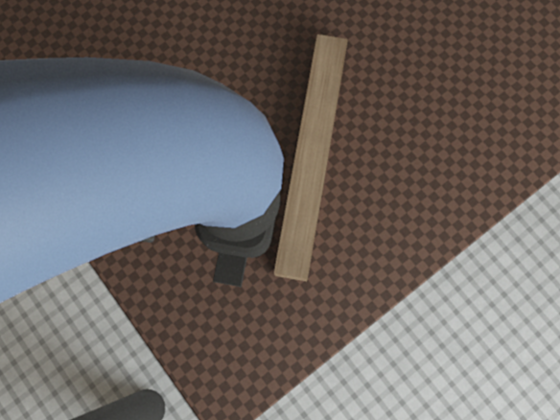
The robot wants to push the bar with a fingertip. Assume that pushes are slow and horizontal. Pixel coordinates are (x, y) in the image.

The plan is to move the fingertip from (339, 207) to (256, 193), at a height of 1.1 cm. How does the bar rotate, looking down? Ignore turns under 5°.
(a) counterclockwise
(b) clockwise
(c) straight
b
